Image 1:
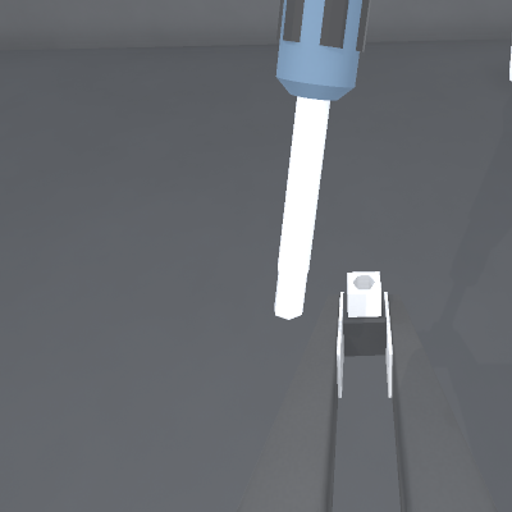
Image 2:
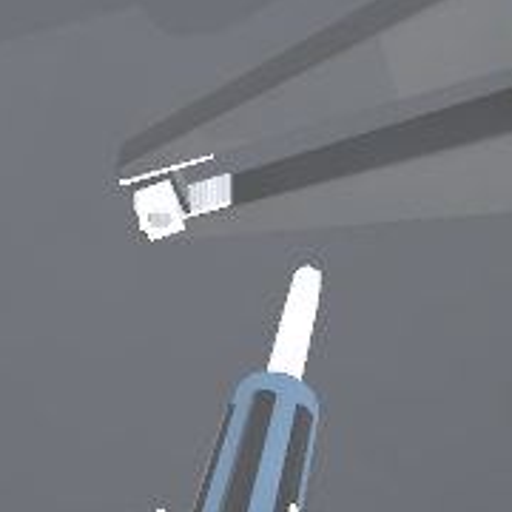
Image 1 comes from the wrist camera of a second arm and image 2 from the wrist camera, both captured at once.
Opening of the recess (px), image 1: (363, 282)
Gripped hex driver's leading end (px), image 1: (288, 311)
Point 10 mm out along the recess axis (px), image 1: (363, 255)
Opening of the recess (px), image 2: (159, 218)
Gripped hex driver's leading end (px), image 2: (308, 277)
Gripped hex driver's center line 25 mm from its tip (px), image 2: (294, 334)
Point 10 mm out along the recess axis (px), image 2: (160, 238)
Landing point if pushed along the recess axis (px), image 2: (296, 234)
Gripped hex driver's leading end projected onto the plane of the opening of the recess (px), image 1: (294, 375)
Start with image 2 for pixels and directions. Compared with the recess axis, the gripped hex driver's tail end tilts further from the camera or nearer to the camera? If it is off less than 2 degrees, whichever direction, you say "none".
Nearer
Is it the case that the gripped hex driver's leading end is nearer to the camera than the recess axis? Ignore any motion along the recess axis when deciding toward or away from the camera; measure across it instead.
No
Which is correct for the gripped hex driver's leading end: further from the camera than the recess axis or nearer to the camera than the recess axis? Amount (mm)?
10 mm further
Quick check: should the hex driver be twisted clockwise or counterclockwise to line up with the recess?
counterclockwise
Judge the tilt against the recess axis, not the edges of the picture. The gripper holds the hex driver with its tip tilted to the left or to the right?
The tip is tilted to the right.
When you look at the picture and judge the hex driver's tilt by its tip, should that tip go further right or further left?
The tip should go further left.
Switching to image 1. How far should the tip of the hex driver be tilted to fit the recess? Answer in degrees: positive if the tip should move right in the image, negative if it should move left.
+10°
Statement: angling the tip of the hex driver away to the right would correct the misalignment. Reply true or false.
true
